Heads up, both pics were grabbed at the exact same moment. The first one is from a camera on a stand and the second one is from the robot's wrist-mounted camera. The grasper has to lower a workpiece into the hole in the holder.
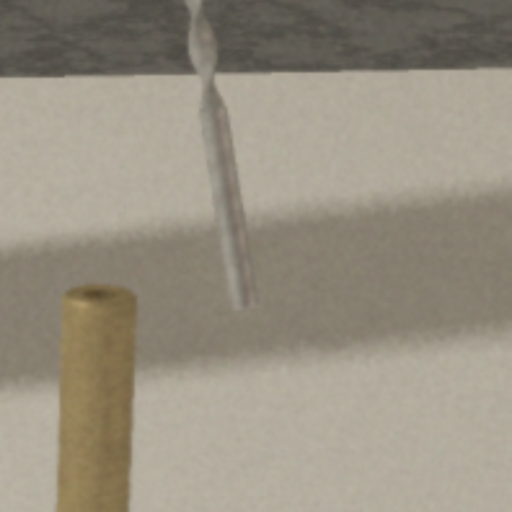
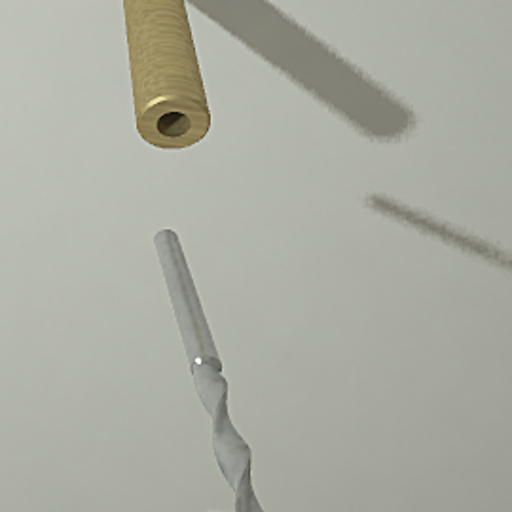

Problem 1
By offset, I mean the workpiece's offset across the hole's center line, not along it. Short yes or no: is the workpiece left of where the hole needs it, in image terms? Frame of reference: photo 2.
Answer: Yes
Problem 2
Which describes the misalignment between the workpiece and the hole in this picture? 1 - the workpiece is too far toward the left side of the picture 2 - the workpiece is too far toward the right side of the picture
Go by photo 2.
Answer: 1
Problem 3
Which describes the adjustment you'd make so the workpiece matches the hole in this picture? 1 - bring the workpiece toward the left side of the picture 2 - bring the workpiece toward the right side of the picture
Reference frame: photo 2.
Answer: 2
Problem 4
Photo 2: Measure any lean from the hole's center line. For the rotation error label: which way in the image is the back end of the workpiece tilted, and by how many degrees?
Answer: Right, 6.1°
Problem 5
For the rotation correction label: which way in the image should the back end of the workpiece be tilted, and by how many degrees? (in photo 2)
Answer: Left, 6.1°
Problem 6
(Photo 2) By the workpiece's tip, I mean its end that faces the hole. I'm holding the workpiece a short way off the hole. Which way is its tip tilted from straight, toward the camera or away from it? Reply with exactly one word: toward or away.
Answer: away
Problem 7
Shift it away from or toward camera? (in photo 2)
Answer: Toward
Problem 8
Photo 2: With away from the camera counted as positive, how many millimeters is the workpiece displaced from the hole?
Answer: 19.4 mm
